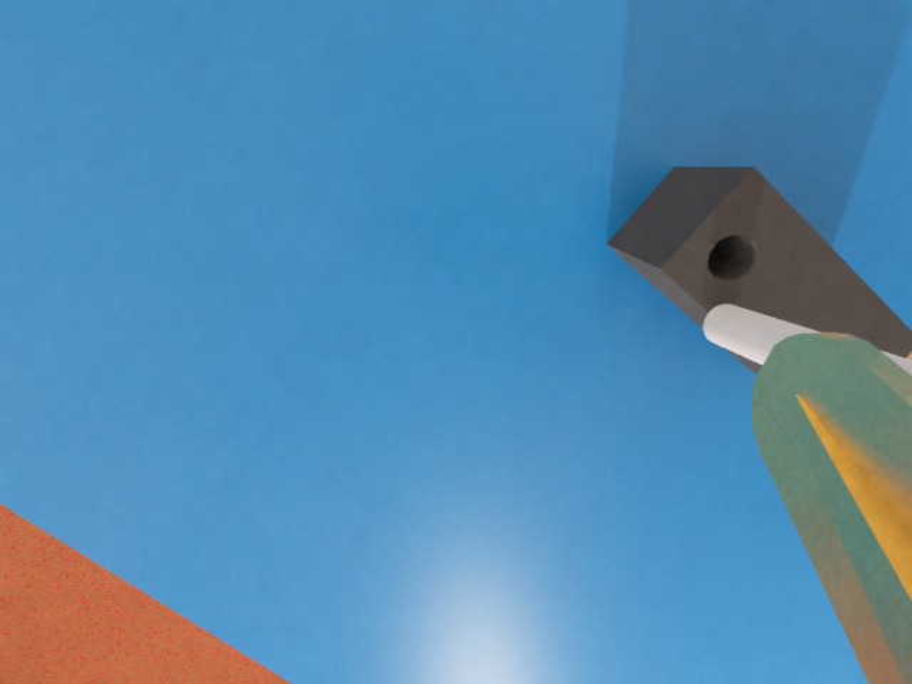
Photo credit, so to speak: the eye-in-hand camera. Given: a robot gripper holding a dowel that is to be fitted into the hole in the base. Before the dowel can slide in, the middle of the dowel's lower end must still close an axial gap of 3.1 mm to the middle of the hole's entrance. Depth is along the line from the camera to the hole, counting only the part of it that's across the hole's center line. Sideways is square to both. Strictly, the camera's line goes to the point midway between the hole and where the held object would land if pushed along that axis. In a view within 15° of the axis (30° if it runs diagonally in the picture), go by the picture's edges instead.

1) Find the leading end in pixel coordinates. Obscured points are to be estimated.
(723, 324)

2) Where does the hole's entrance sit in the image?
(732, 258)

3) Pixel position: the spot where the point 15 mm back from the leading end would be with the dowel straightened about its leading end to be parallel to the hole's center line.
(768, 349)

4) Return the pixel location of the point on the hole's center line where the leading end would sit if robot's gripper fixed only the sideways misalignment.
(741, 261)

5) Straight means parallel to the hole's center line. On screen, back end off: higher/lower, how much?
Higher, 5.0°

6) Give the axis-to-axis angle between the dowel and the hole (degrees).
5.0 degrees
